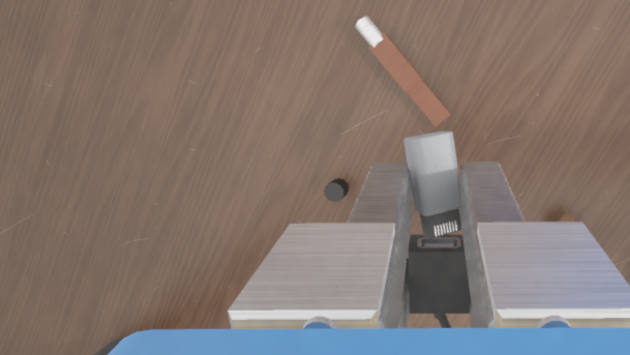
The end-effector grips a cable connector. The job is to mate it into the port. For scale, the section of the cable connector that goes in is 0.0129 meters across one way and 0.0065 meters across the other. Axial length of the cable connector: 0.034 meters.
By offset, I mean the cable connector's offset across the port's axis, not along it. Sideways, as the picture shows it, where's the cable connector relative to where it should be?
Too far right
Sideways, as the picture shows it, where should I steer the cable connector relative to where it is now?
Further left
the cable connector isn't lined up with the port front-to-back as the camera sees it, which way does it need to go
back, away from the camera
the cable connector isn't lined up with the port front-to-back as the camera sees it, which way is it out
forward, toward the camera
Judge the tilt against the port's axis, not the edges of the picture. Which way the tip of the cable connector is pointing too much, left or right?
It points too much to the right.
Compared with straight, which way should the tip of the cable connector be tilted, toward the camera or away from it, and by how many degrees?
Away from the camera, 4.8°
